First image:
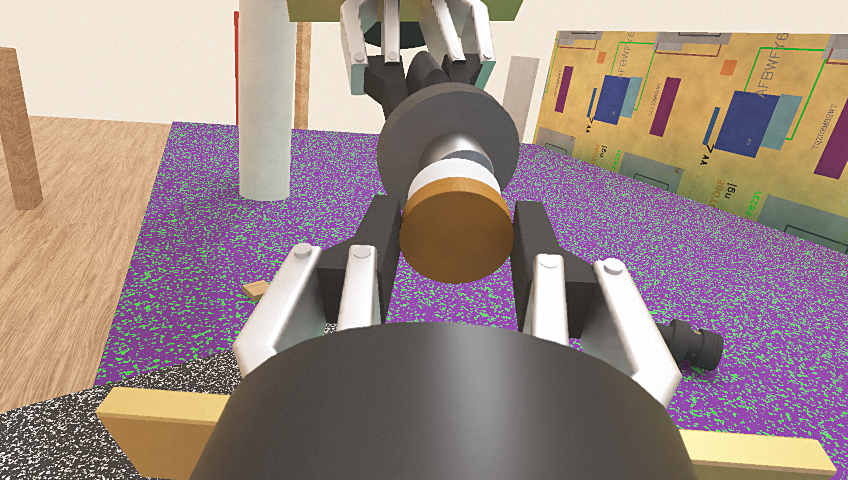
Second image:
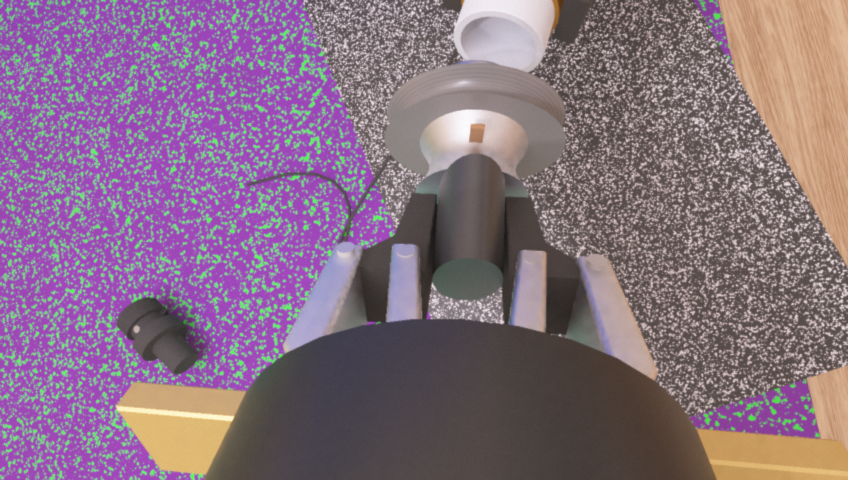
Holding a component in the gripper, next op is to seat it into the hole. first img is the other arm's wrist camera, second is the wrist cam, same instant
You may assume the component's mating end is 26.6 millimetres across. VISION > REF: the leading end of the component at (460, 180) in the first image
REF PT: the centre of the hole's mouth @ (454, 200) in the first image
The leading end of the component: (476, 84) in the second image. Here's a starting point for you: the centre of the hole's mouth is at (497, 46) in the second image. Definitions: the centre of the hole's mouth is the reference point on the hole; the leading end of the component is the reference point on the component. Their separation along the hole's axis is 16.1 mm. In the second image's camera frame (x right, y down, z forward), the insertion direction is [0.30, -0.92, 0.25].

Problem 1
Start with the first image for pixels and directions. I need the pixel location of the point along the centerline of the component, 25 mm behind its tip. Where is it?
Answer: (444, 150)
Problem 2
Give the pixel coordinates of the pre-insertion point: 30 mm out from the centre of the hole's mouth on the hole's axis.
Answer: (452, 161)
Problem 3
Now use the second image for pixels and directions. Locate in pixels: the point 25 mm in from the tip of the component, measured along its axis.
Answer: (472, 150)
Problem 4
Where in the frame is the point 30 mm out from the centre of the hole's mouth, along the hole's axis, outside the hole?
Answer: (473, 119)
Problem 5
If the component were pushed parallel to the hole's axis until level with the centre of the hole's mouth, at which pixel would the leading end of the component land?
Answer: (488, 46)
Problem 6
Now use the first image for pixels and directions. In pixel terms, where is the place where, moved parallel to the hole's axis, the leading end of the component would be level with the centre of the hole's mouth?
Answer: (462, 202)
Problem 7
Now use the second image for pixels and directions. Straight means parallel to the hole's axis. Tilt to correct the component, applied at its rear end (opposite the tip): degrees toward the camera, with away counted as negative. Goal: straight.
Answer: -3°
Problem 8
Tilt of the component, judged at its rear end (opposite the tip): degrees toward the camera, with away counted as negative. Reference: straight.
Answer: 3°
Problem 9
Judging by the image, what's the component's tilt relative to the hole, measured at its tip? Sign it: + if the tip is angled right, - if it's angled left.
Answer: -13°
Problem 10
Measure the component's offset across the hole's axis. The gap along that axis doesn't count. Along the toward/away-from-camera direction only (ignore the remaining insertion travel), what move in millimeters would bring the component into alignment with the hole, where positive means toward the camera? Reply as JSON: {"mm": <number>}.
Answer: {"mm": 1.4}
